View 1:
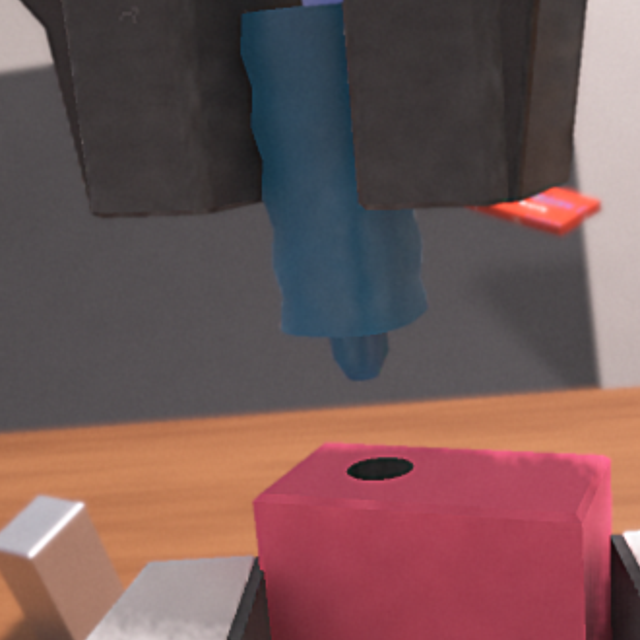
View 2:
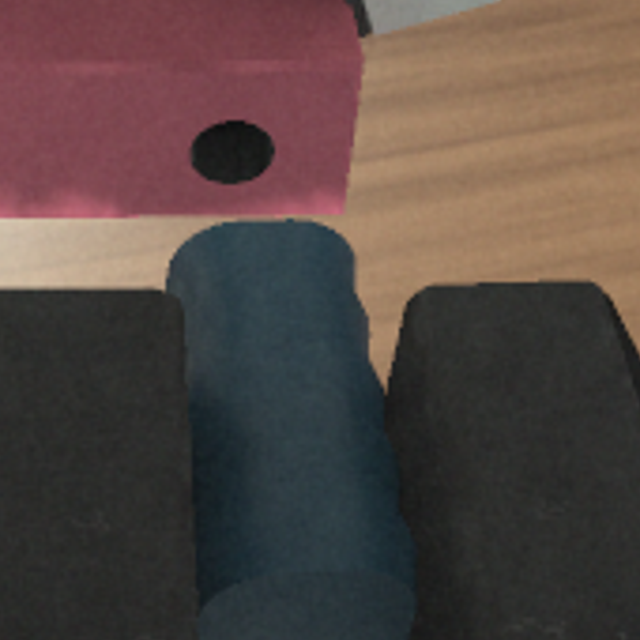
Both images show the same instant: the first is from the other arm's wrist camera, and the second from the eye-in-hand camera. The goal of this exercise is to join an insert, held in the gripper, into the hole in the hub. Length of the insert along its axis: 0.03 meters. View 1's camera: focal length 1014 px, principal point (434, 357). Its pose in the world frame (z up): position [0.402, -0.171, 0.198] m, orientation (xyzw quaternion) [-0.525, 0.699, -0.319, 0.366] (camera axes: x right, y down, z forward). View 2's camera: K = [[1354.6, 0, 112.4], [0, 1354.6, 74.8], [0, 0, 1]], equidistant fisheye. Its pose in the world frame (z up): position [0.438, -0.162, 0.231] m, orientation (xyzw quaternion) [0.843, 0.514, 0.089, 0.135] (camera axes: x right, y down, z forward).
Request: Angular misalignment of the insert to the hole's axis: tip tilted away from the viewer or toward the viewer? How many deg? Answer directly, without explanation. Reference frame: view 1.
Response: Away, 3°

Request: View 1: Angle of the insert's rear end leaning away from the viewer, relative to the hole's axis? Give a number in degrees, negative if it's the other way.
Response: -3

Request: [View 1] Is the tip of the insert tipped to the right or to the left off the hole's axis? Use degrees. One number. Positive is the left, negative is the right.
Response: -2

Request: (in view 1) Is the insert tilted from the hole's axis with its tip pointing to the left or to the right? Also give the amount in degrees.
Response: Right, 2°
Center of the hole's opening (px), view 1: (380, 468)
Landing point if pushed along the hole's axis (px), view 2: (243, 150)
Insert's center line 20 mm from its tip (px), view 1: (334, 141)
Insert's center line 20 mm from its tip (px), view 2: (284, 477)
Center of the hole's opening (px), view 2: (232, 153)
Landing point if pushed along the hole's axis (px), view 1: (371, 468)
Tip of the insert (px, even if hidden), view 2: (252, 237)
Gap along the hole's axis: 8.6 mm
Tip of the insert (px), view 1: (363, 375)

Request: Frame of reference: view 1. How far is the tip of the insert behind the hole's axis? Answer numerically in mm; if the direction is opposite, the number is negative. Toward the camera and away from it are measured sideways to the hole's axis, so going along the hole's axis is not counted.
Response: 0.1
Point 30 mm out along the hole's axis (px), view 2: (265, 516)
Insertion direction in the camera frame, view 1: [0.06, 0.97, 0.24]
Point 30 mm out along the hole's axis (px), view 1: (352, 120)
